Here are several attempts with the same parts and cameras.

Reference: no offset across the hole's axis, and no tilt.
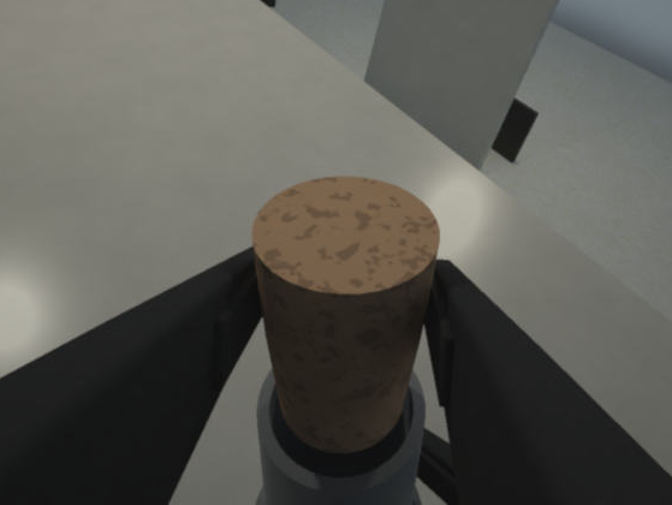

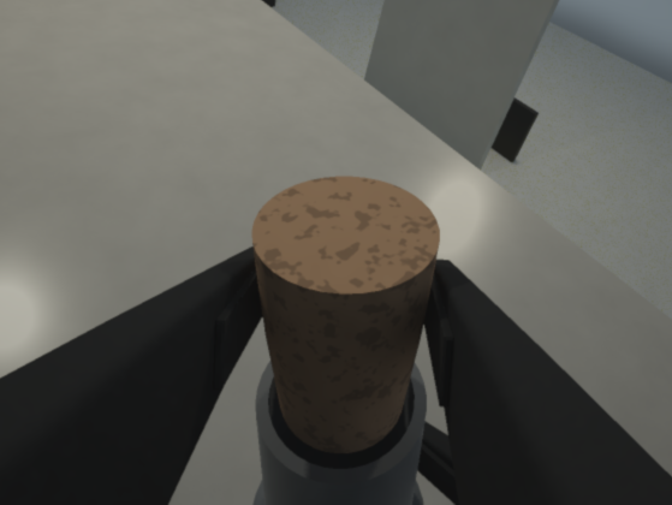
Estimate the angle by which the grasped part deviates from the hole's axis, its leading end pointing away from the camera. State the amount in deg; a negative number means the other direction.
0.0

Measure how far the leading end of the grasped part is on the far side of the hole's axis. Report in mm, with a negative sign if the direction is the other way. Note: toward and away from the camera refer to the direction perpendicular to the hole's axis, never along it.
0.1

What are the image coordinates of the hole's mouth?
(342, 392)

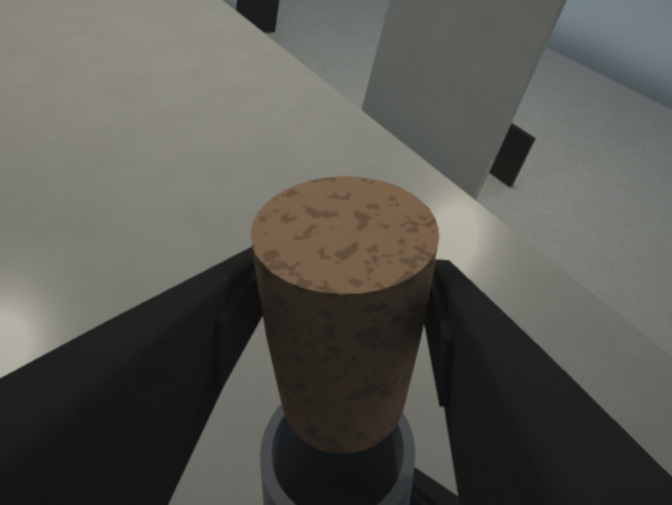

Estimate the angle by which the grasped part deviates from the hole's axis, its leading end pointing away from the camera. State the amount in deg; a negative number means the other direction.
2.5

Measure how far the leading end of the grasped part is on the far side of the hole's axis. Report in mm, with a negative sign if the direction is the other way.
-2.3

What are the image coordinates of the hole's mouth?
(338, 444)

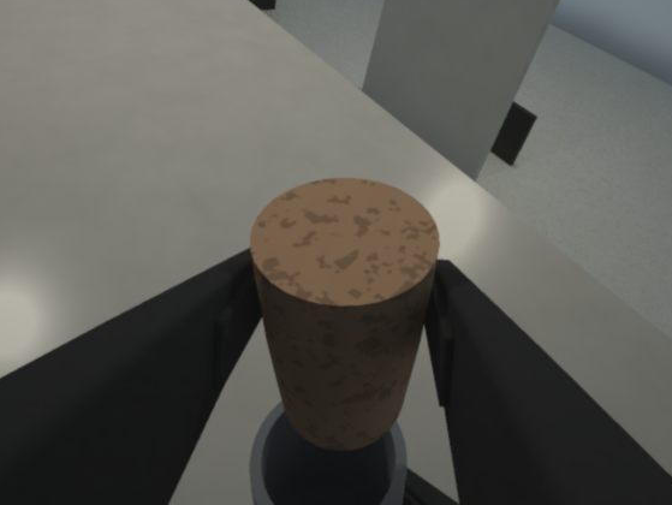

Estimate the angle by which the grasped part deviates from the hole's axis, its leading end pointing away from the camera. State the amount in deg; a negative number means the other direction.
2.8

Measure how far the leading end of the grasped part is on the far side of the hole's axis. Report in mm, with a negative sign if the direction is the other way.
1.8

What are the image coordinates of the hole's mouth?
(329, 453)

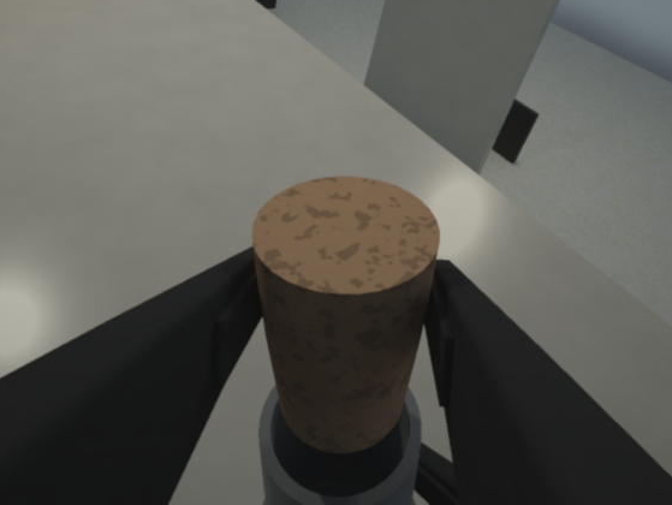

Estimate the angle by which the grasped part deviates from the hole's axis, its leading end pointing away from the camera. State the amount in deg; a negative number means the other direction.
0.0

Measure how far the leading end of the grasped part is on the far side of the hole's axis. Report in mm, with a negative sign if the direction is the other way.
-0.3

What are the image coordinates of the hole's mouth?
(340, 420)

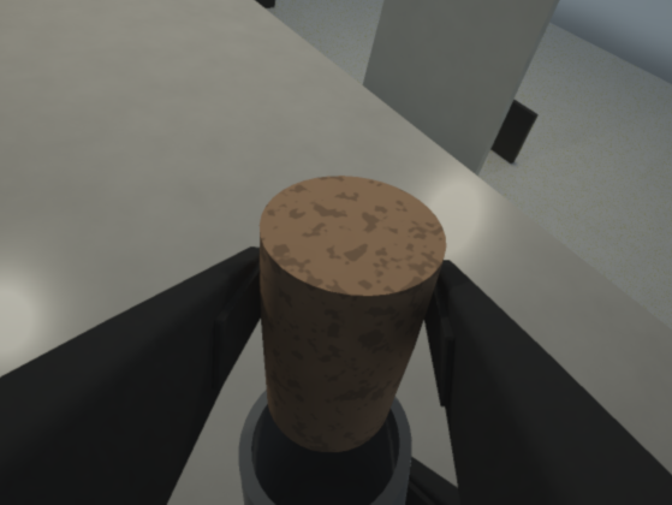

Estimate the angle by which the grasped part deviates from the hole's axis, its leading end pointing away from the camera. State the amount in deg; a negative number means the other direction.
0.4

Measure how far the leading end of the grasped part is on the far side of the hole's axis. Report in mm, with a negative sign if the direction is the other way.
5.5

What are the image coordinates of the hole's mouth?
(326, 437)

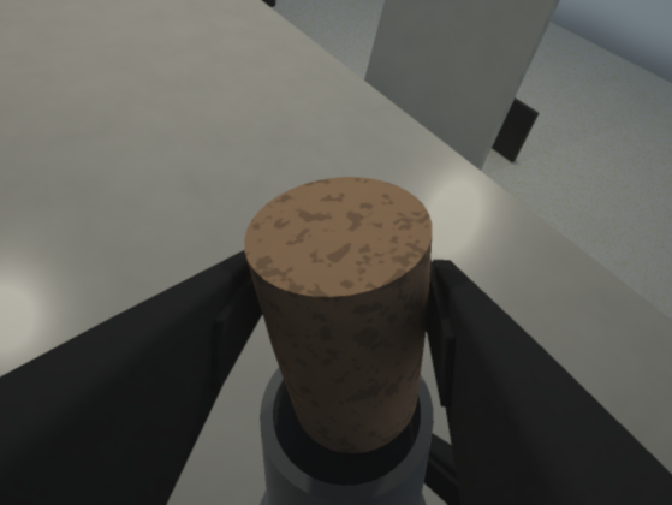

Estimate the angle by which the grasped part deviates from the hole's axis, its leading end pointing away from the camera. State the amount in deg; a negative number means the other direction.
0.5

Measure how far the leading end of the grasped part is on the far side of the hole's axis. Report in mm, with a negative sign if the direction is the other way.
2.6

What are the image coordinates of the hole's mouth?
(347, 405)

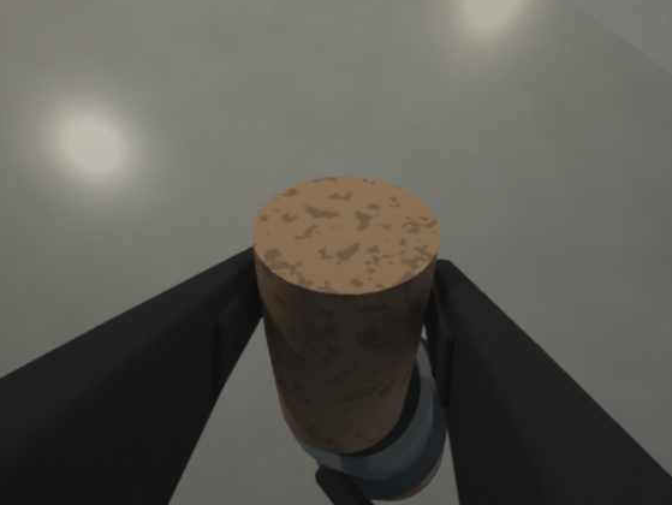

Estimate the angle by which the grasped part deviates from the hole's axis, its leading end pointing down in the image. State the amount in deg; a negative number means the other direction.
25.7

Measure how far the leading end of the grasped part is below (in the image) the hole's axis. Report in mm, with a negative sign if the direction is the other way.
4.3

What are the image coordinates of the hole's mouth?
(355, 380)
